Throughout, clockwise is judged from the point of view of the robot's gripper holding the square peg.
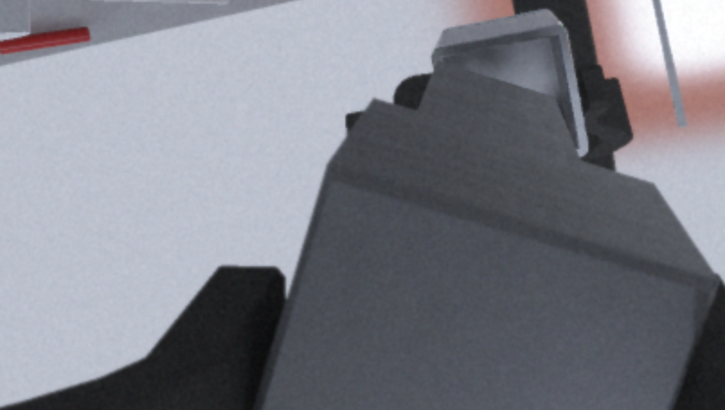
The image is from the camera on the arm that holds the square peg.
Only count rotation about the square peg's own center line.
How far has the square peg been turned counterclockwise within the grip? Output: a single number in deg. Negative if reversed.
-16

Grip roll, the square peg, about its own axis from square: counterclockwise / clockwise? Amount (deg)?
16 degrees clockwise
